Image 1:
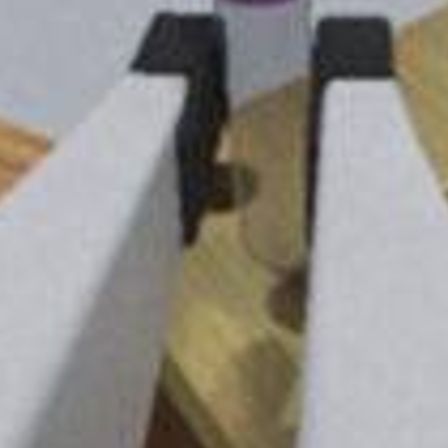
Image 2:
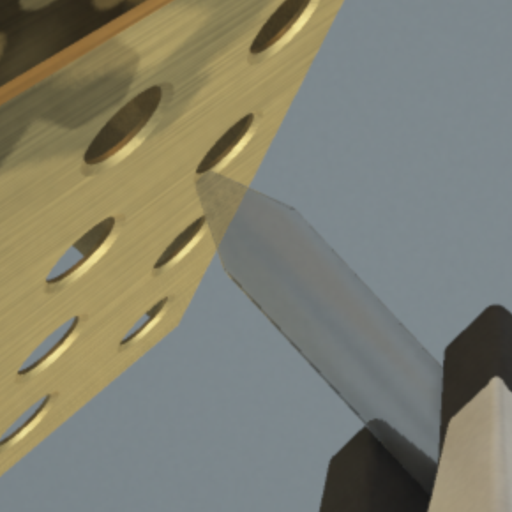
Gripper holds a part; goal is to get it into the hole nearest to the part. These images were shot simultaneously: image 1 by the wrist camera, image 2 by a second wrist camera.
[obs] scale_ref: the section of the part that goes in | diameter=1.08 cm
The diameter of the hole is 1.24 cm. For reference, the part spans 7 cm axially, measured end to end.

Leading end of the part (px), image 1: [283, 270]
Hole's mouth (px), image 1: [312, 296]
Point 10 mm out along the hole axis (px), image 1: [307, 260]
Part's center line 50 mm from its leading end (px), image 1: [264, 39]
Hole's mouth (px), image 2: [128, 129]
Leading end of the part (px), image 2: [203, 178]
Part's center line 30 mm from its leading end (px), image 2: [380, 370]
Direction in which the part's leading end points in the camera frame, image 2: [-0.68, -0.73, 0.08]
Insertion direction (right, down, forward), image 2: [-0.74, -0.68, 0.03]
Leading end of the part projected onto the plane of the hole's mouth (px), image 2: [130, 111]
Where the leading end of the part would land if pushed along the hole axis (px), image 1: [291, 312]
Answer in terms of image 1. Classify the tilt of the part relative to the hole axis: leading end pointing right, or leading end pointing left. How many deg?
Left, 3 deg
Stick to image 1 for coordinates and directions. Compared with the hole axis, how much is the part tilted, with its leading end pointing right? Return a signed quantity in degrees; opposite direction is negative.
-3
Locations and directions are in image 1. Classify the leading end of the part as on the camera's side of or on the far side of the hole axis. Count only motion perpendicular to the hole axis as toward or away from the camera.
Camera's side
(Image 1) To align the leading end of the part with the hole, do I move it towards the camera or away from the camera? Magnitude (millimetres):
Away, 3 mm
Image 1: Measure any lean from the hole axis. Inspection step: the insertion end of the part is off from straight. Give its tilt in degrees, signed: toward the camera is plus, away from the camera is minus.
-4°
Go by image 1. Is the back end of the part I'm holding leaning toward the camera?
Yes.
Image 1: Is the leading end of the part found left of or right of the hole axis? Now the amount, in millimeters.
Left, 4 mm
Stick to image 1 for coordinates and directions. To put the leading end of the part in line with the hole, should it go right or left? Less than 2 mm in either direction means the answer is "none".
Right
